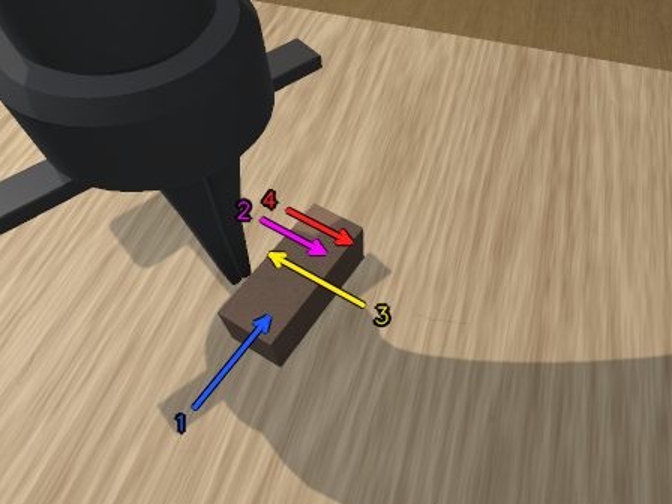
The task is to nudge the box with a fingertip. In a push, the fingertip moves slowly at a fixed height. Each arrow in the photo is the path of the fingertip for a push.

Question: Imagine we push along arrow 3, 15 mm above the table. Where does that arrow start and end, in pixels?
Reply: From (363, 305) to (271, 254)

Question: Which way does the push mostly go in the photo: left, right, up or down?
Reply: left

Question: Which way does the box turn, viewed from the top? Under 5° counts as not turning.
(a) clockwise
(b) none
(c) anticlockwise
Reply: c
